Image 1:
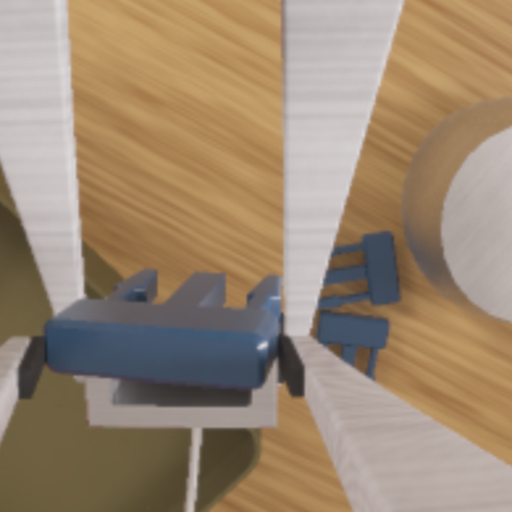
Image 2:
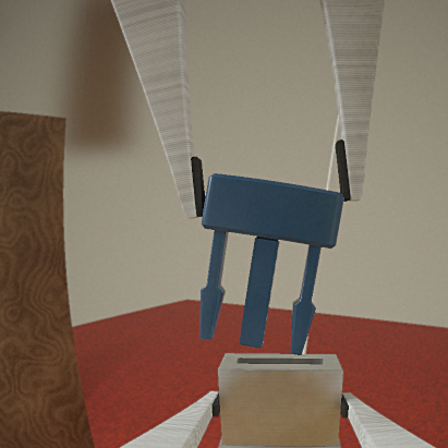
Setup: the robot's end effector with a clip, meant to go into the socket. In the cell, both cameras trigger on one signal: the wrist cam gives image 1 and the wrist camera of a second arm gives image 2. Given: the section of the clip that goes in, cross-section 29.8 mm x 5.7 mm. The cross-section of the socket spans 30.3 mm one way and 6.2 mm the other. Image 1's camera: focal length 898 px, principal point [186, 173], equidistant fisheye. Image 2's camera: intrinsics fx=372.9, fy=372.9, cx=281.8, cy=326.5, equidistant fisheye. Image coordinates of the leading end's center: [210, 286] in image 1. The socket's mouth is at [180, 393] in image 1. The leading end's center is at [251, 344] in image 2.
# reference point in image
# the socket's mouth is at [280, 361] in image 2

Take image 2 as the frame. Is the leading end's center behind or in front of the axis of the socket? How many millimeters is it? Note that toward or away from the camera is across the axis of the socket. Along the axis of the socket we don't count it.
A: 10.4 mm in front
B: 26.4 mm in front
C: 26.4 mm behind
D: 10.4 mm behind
B
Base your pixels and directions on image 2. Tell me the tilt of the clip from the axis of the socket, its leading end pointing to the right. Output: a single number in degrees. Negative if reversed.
-9
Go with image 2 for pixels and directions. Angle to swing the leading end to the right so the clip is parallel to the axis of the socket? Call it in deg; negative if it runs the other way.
9
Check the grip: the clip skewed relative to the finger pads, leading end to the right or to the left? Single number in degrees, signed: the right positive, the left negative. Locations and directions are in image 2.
-15
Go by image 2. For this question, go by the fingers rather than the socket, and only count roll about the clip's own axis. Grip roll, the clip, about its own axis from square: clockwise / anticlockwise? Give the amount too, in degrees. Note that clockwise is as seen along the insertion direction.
0°
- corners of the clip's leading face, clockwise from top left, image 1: [142, 268], [281, 275], [281, 304], [142, 296]
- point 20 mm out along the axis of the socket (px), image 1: [170, 429]
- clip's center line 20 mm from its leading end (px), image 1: [185, 315]
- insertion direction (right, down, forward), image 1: [0.08, -0.12, 0.99]
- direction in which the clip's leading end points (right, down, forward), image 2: [-0.16, 0.96, 0.23]
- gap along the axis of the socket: 13.9 mm
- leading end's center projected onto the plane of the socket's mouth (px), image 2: [252, 392]
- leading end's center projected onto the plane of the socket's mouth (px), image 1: [214, 270]
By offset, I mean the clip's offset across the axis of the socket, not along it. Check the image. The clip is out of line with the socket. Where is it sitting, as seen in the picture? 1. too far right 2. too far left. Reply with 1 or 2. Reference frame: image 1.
1
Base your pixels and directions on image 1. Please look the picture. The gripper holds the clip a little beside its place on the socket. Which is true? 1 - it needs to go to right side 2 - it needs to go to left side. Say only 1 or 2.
2
